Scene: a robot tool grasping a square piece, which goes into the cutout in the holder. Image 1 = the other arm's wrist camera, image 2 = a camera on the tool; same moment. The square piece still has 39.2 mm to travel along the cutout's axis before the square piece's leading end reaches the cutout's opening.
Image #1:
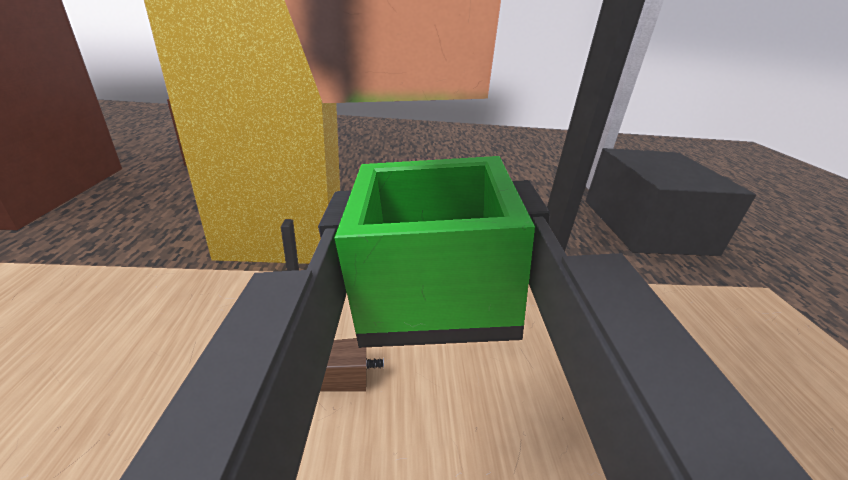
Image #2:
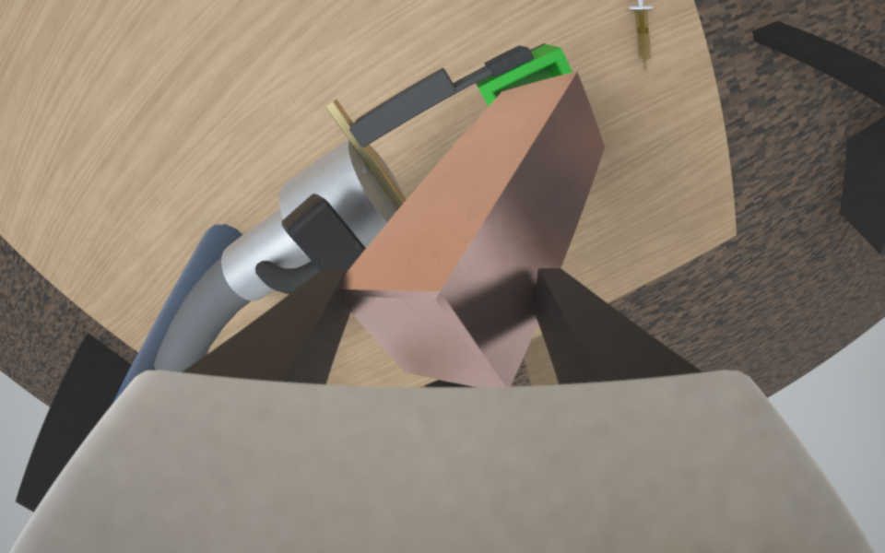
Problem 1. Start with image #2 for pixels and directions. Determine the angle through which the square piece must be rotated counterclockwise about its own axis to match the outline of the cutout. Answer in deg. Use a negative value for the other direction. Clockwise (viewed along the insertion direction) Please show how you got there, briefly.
Across its leading end, its midline runs from (539, 82) to (567, 149)
Matched to the cutout, that would run from (538, 83) to (569, 149)
So it's rolled about 3° clockwise
So: 3

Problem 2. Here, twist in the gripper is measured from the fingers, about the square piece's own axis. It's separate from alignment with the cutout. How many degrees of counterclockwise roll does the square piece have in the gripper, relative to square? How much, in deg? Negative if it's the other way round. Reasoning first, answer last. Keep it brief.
Across its leading end, its midline runs from (539, 82) to (567, 149)
Square in the fingers, that would run from (560, 83) to (548, 148)
So it's rolled about 32° counterclockwise
So: 32

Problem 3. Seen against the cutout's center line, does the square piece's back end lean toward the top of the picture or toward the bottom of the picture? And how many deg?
down, 15 deg

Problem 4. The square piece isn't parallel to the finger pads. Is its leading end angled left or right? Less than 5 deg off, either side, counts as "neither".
right

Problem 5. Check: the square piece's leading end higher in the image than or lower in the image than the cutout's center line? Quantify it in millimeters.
higher, 3.6 mm

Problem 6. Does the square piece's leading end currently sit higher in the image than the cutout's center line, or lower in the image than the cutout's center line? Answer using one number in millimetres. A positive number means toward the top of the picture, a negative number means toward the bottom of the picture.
3.6
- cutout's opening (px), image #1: (431, 188)
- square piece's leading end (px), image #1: (407, 49)
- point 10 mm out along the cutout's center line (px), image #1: (429, 157)
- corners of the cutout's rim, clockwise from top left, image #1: (376, 169), (484, 162), (505, 214), (361, 223)
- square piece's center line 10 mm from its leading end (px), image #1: (403, 10)
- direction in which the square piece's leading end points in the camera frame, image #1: [0.04, 0.44, 0.90]
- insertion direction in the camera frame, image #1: [0.06, 0.84, 0.53]
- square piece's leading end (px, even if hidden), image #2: (554, 117)
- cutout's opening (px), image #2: (540, 107)
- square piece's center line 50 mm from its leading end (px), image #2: (520, 174)
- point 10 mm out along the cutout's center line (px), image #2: (544, 111)
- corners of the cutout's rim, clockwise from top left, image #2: (493, 92), (556, 62), (583, 122), (524, 150)
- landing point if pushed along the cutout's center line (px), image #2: (536, 100)
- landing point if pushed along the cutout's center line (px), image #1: (417, 189)
